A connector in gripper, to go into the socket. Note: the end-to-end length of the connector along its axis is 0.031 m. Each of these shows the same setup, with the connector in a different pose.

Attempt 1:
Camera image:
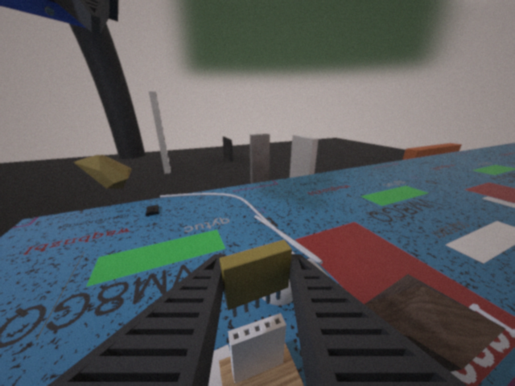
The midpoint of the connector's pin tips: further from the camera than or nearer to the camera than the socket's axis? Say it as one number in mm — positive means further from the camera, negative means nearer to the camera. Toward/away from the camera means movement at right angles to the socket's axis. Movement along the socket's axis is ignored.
0

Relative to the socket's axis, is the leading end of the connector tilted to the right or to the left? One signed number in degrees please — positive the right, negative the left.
0

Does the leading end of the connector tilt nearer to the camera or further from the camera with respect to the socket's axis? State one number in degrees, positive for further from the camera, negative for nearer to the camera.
+3

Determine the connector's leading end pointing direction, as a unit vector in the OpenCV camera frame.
[0.01, 0.89, 0.45]

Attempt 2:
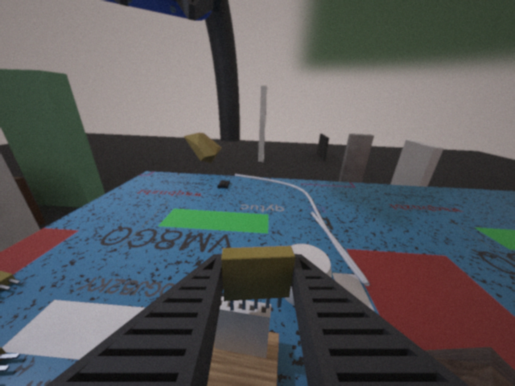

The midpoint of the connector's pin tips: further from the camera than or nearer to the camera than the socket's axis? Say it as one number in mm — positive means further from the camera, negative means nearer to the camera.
-3

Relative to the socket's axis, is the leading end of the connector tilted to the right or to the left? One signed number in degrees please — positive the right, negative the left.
0

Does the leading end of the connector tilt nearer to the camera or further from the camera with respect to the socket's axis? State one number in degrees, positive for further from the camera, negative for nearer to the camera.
0

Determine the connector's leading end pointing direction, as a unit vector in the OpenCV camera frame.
[-0.03, 0.91, 0.42]

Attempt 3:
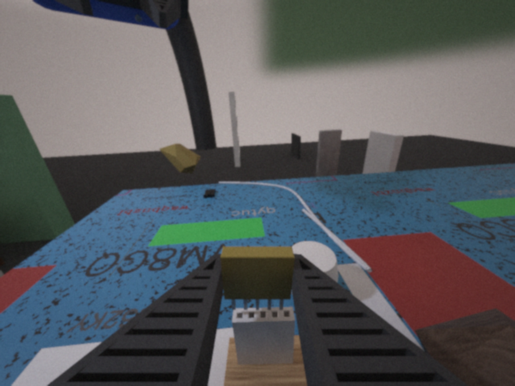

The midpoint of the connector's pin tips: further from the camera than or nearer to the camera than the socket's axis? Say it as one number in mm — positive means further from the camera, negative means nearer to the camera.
+1

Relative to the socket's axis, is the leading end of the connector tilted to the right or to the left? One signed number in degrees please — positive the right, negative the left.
-2

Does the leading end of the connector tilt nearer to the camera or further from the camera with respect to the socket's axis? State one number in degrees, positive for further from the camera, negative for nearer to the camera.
0

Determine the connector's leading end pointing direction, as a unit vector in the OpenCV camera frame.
[0.00, 0.92, 0.40]

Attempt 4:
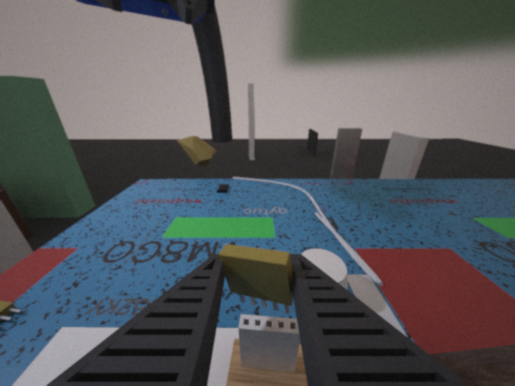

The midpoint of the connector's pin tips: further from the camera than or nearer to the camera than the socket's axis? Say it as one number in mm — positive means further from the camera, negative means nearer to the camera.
+3

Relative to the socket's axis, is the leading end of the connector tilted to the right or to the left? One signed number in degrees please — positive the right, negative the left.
+9

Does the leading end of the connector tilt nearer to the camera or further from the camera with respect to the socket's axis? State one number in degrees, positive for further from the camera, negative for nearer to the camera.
+2

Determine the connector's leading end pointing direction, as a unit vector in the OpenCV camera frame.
[0.16, 0.89, 0.44]

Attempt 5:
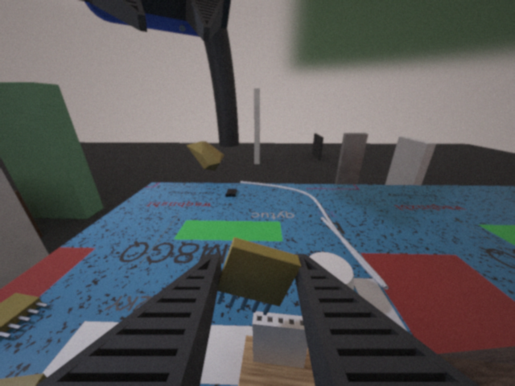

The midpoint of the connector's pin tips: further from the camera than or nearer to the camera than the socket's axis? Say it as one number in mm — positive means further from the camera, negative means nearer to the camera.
-5

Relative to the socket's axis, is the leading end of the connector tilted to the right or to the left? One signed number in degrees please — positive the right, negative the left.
-19

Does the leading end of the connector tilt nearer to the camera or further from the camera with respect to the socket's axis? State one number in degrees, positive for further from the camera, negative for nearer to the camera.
-5

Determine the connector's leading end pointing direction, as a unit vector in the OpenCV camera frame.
[-0.33, 0.88, 0.33]

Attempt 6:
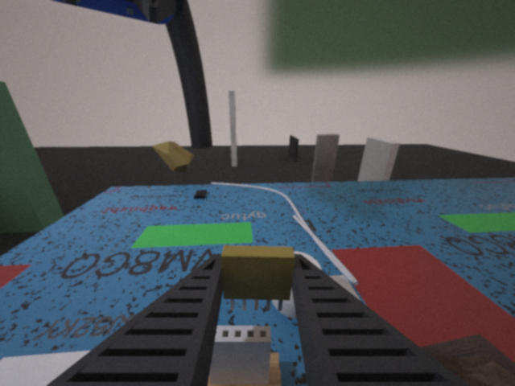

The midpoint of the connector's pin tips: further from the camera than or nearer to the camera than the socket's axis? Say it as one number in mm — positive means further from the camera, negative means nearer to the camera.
+6

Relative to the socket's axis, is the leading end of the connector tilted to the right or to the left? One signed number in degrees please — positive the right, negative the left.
-1

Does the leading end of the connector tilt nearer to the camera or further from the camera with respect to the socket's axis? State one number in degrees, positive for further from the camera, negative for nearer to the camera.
-1

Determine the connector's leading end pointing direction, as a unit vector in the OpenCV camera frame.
[-0.03, 0.92, 0.39]

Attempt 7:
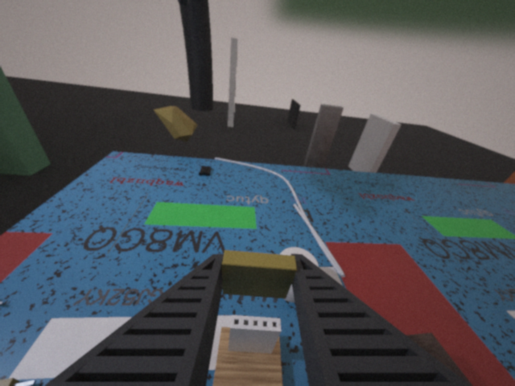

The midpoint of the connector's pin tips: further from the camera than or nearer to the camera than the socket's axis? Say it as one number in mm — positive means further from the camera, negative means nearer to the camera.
-1

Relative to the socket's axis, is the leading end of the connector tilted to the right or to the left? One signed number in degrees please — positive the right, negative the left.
+1

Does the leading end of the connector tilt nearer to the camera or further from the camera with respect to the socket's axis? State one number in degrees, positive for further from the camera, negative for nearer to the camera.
+3

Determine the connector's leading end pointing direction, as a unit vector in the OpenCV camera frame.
[-0.10, 0.79, 0.60]
